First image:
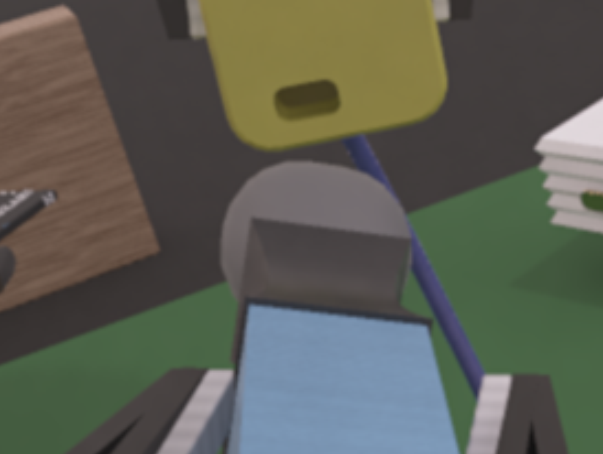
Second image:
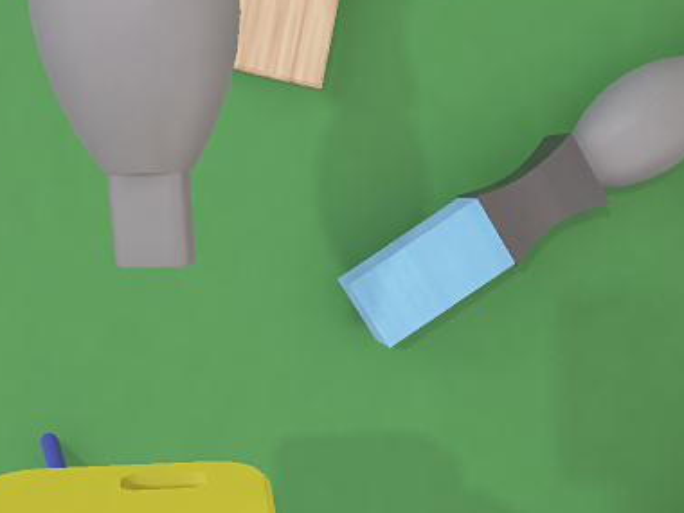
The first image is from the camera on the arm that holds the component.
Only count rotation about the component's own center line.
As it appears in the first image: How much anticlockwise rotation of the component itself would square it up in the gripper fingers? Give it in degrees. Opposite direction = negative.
11

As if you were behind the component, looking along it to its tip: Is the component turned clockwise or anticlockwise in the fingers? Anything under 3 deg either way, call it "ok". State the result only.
Clockwise

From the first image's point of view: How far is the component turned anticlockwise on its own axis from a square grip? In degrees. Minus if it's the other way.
-11

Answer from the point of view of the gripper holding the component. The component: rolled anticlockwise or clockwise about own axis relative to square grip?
Clockwise
